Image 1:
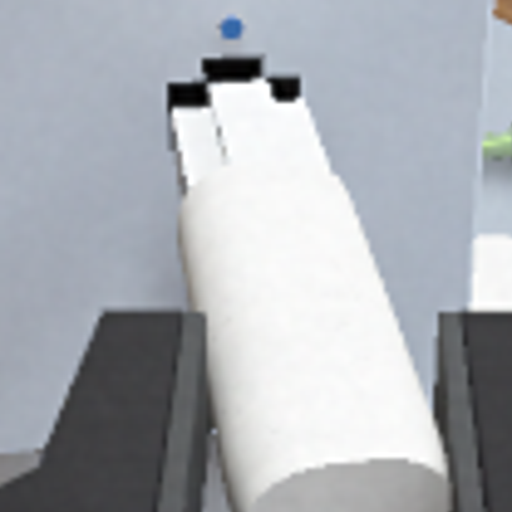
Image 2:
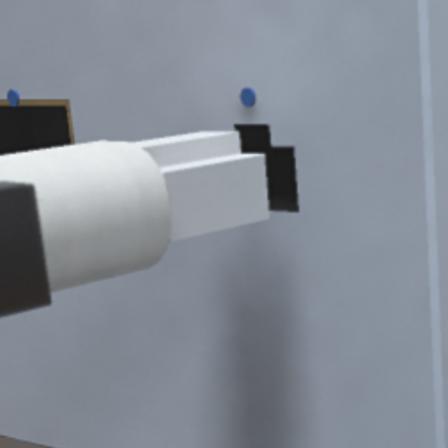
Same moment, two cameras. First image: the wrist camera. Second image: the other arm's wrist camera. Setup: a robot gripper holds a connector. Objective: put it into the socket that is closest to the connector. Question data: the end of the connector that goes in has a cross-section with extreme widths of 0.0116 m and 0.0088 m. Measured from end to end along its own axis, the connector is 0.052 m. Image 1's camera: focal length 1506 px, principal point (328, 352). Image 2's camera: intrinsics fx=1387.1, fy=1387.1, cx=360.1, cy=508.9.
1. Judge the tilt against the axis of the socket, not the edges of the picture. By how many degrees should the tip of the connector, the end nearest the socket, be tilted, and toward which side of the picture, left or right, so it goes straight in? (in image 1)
2° to the right
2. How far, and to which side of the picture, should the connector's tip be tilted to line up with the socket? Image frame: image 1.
2° to the right
